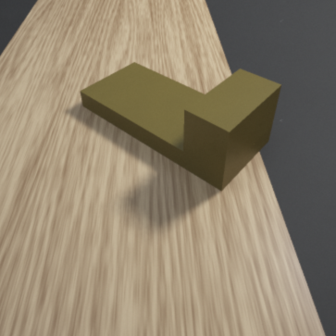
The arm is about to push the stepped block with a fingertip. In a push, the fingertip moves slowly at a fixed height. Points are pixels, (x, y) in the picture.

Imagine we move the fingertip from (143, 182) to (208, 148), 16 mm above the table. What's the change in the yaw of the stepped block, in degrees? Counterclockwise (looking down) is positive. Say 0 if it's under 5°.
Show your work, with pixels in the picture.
In the picture, it goes mostly right.
The center of mass is at (188, 115).
The push's line passes below the center of mass.
Pushing right, below the center of mass, turns it counterclockwise.
Answer: 14
